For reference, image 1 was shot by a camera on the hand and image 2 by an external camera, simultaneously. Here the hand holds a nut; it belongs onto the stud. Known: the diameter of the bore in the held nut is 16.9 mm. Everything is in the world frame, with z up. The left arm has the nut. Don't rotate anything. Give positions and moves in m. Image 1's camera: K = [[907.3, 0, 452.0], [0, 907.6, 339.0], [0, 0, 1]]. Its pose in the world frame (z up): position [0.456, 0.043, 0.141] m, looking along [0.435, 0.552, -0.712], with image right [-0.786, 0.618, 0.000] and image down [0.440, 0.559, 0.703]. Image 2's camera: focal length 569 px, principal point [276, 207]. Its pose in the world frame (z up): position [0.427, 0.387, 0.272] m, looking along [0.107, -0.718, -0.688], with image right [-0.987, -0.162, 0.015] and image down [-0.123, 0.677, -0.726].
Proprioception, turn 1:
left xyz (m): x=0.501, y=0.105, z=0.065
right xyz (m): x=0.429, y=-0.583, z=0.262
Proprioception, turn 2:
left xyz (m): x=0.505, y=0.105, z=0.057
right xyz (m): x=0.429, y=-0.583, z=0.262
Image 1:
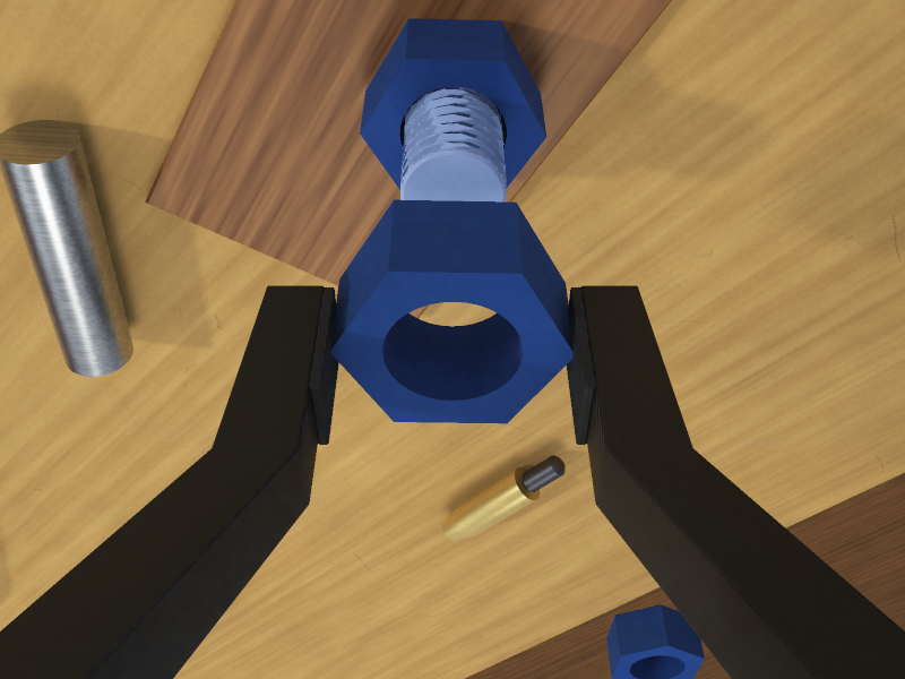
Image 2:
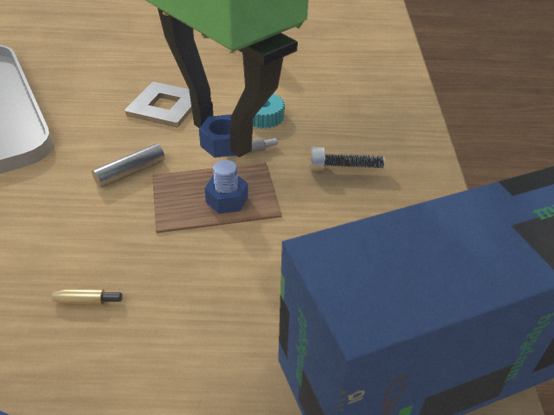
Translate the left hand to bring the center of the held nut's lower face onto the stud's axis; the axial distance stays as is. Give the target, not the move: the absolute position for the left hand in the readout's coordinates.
x=0.505, y=0.105, z=0.057

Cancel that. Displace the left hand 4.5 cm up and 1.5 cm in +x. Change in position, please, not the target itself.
x=0.015, y=0.000, z=0.045
